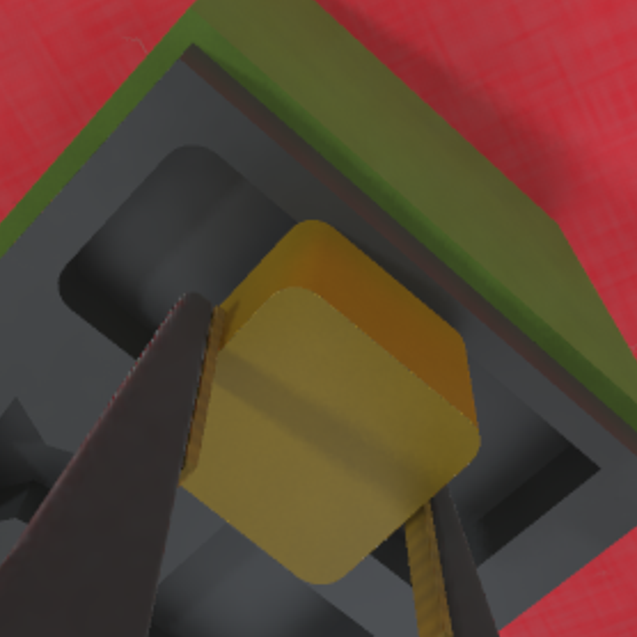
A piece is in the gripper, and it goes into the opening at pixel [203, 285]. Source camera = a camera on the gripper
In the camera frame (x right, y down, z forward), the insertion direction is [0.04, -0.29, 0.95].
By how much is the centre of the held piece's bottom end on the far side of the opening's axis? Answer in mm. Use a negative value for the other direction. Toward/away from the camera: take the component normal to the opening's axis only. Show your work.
Leading end at (322, 352), opening at (203, 285)
Gap along the axis ≈ 1.5 mm
Pushed straight in, it lands at (322, 347)
Its miss has a component of 41.1 px to the far side
Scale that way ≈ 5.05 px/mm
Offset = 41.1 / 5.05 = 8.1 mm
Answer: +8.1

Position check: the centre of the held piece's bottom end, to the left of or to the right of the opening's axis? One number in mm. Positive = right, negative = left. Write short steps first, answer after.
Leading end at (322, 352), opening at (203, 285)
Gap along the axis ≈ 1.5 mm
Pushed straight in, it lands at (322, 347)
Its miss has a component of 128.0 px right
Scale that way ≈ 5.7 px/mm
Offset = 128.0 / 5.7 = 22.5 mm
Answer: +22.5

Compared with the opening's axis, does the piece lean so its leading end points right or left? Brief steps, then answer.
Leading end at (322, 352)
20 mm back along its center line: (312, 418)
If it were straight, that would be at (319, 424)
The difference has a component of 8.0 px left
At about 6.53 px/mm, that's 8.0 / 6.53 = 1.2 mm
Its tail end leans asin(1.2 / 20) = 3° that way, so its leading end points right
Answer: right

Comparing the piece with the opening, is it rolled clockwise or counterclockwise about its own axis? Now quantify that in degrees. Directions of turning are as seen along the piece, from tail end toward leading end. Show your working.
Across its leading end, its midline runs from (239, 284) to (403, 418)
Matched to the opening, that would run from (242, 281) to (400, 421)
So it's rolled about 2° counterclockwise
Answer: counterclockwise, 2°

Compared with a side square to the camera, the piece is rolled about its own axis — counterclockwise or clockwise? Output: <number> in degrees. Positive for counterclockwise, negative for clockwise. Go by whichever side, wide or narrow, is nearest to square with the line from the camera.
-33

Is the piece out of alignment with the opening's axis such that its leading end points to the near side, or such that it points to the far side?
far side

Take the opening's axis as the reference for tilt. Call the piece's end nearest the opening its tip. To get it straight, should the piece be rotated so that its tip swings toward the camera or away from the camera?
Toward the camera

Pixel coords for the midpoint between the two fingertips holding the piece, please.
(313, 388)

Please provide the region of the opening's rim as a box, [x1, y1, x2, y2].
[44, 130, 366, 423]

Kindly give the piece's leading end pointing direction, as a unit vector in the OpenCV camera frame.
[0.09, -0.25, 0.96]

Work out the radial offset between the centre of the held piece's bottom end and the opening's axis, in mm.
23.9 mm

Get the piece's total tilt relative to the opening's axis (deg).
4°
